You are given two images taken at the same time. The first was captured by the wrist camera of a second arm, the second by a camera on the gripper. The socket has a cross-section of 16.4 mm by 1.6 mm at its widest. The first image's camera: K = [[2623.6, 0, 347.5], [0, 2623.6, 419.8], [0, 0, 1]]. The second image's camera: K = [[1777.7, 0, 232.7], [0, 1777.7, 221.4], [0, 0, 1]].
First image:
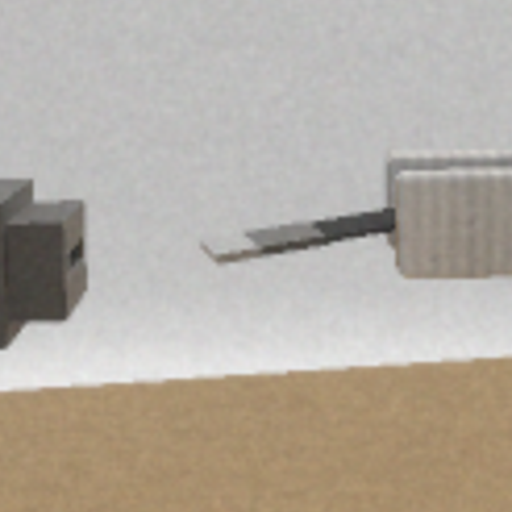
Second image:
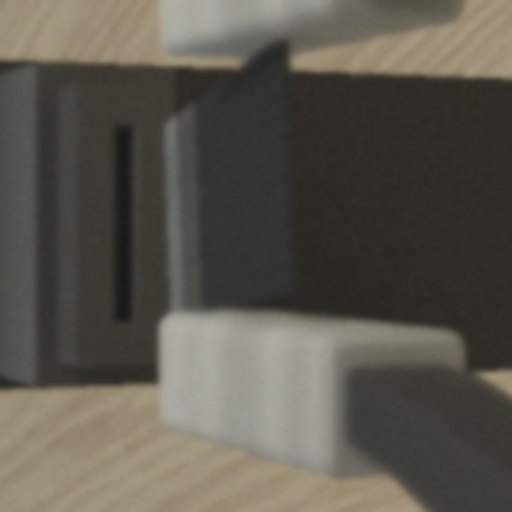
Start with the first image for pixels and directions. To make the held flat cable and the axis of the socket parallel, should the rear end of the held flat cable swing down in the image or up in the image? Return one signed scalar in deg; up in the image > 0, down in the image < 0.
-9
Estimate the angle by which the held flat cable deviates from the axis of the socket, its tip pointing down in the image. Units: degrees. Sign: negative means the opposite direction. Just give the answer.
9
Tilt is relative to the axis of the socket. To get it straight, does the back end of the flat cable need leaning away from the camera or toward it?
Toward the camera
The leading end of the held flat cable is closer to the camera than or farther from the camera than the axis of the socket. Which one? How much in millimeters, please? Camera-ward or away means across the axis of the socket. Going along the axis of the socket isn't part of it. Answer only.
0 mm
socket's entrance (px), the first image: (75, 258)
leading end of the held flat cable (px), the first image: (208, 252)
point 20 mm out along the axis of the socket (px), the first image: (295, 254)
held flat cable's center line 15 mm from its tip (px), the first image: (368, 223)
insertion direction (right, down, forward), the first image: [-1.00, 0.02, -0.02]
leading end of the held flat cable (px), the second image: (173, 225)
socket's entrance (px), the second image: (125, 225)
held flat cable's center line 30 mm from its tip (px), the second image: (280, 167)
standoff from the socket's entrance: 12 mm
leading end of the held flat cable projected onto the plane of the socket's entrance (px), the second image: (121, 225)
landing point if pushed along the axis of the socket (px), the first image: (75, 254)
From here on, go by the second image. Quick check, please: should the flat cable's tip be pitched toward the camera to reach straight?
Yes
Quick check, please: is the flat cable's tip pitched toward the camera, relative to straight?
No
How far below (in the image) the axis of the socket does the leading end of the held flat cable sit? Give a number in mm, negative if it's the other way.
0
